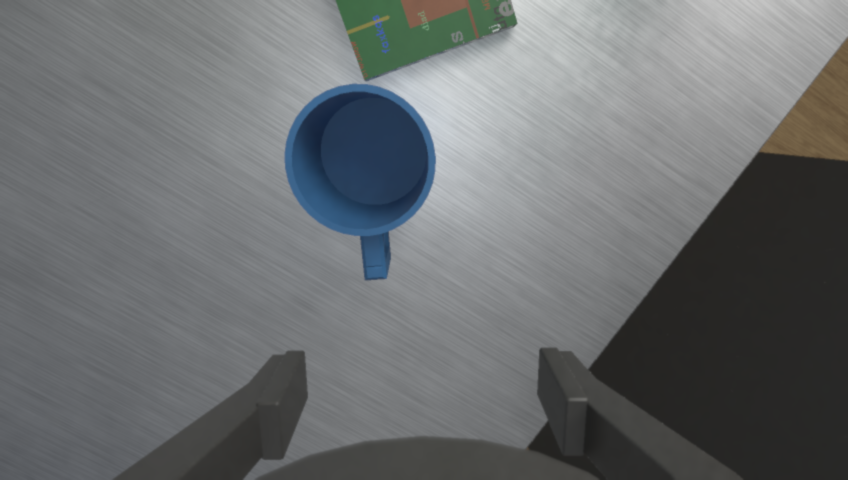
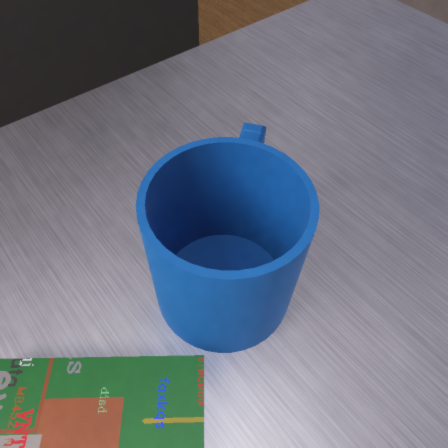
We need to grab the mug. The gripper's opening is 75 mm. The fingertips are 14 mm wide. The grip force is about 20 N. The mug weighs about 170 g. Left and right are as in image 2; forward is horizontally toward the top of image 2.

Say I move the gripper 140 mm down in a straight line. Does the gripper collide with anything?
No.
